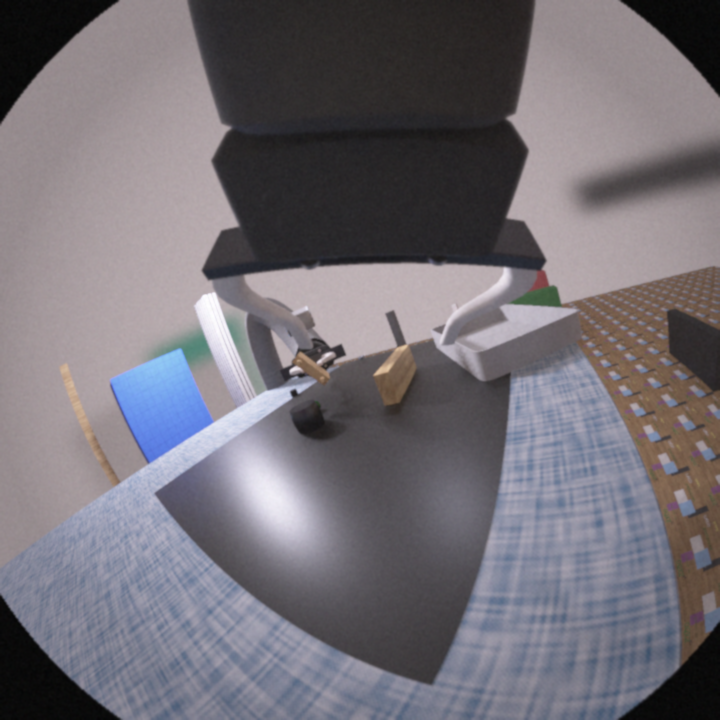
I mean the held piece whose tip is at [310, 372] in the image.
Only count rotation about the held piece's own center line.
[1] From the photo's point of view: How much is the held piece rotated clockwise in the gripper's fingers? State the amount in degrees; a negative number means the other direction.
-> -30

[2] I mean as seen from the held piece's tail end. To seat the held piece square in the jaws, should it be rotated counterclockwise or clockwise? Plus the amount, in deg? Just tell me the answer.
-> 30° counterclockwise
